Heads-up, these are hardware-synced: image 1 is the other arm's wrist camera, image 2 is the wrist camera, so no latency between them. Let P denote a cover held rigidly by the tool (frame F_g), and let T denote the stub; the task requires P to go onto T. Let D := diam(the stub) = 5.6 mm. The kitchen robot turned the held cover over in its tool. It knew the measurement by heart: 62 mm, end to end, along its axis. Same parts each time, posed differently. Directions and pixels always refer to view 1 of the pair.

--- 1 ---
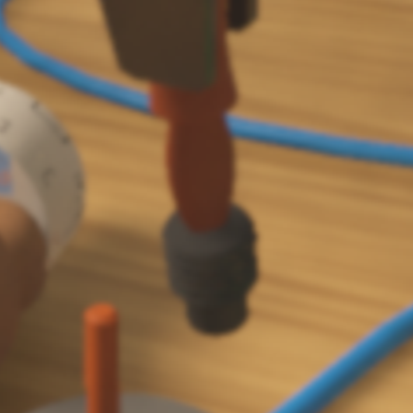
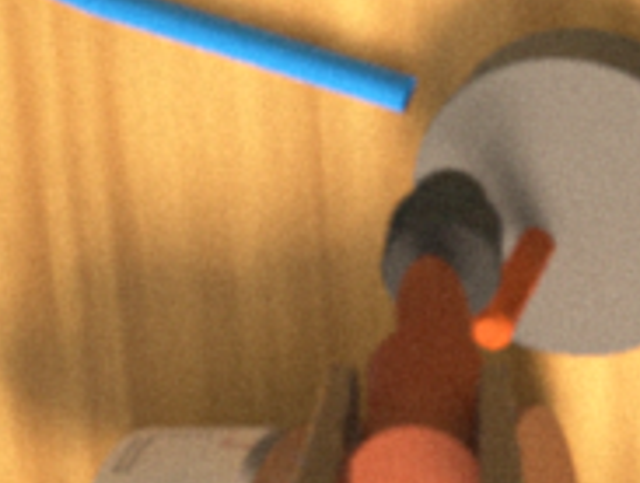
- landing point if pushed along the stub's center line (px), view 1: (217, 322)
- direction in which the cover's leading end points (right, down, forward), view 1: [0.14, 0.82, 0.56]

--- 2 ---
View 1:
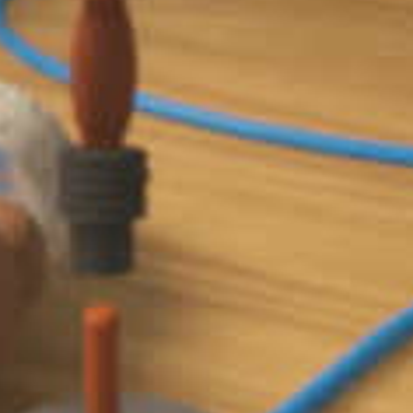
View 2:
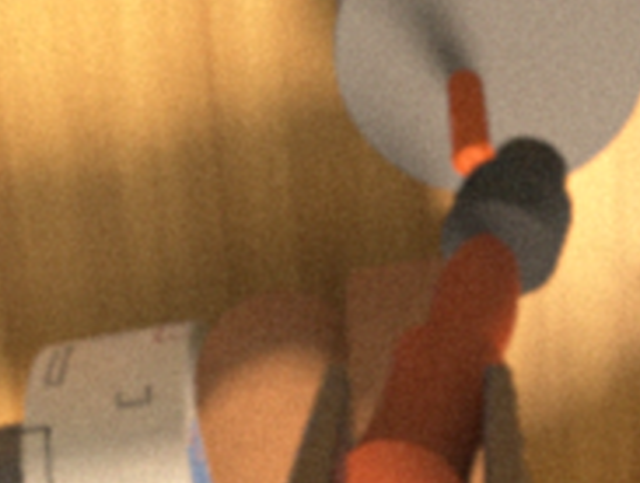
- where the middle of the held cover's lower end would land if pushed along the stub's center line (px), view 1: (102, 335)
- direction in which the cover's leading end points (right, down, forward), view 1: [-0.01, 0.99, 0.11]

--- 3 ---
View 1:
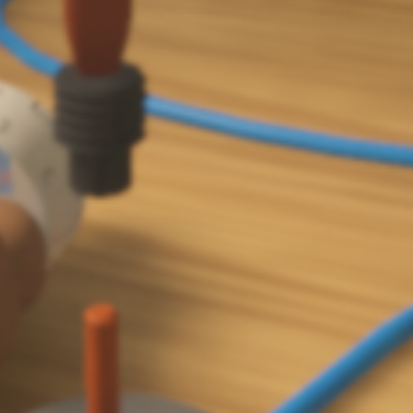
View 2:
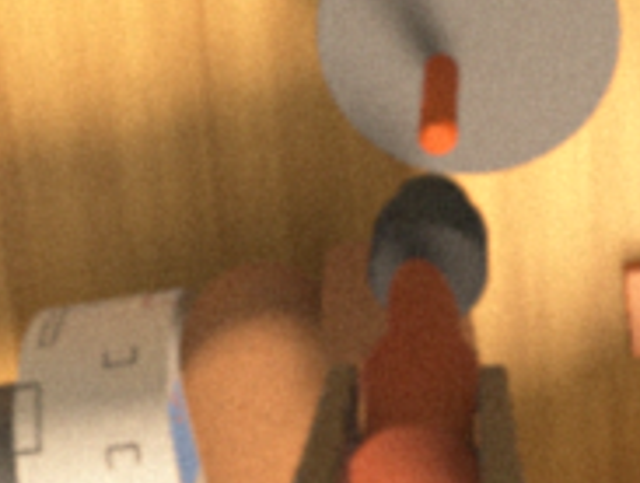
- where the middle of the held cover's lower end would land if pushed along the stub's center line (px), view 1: (102, 310)
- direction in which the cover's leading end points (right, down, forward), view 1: [0.02, 0.92, 0.39]

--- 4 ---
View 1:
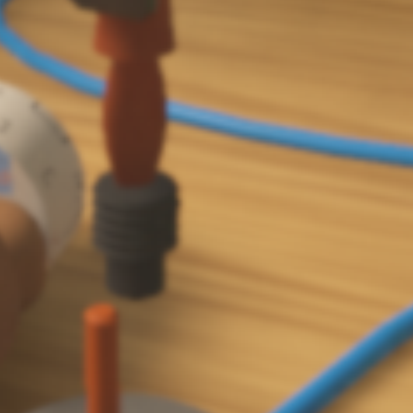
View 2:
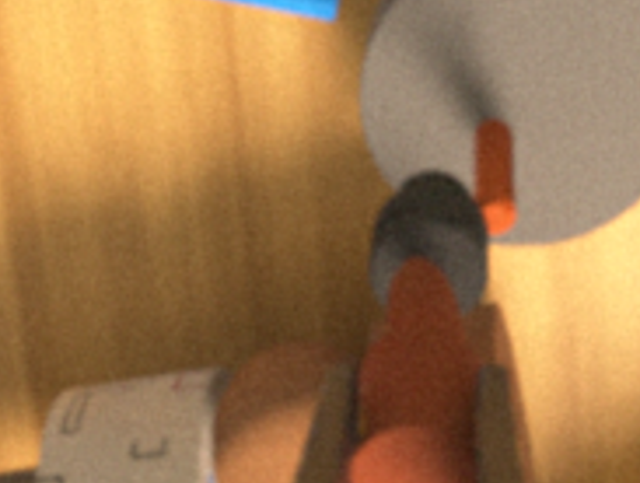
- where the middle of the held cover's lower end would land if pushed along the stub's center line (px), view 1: (136, 291)
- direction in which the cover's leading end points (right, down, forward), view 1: [0.02, 0.92, 0.39]

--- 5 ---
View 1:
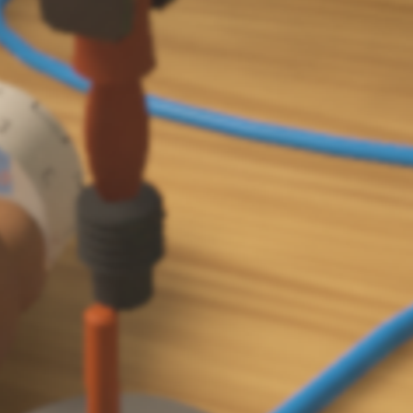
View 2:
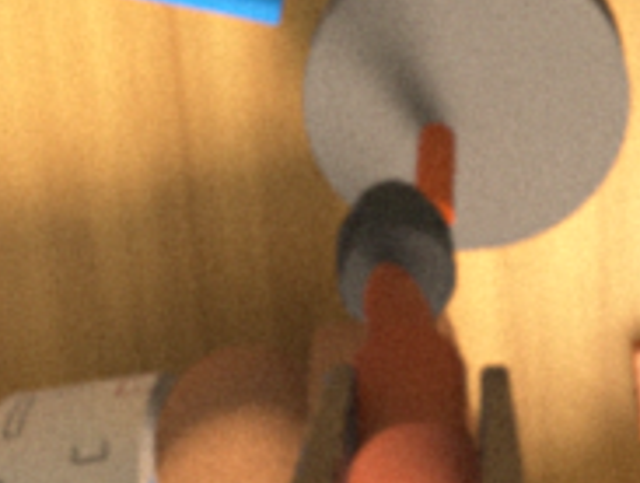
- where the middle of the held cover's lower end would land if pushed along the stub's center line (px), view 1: (123, 297)
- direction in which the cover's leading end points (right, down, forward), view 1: [0.05, 0.88, 0.47]

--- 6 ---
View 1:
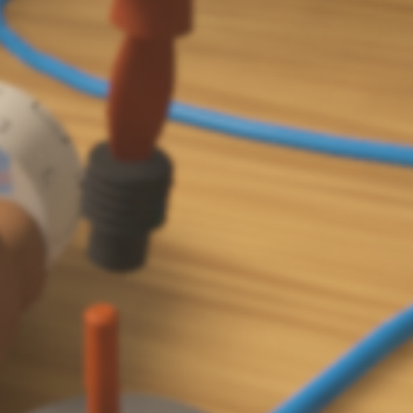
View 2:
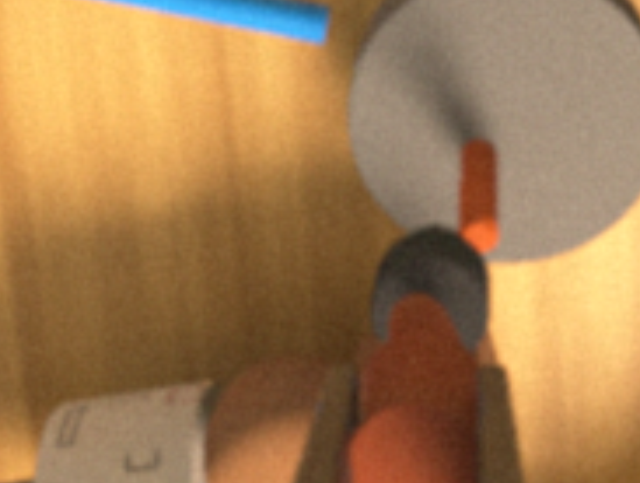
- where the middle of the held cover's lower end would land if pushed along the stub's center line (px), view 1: (116, 294)
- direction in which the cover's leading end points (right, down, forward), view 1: [-0.11, 0.89, 0.45]
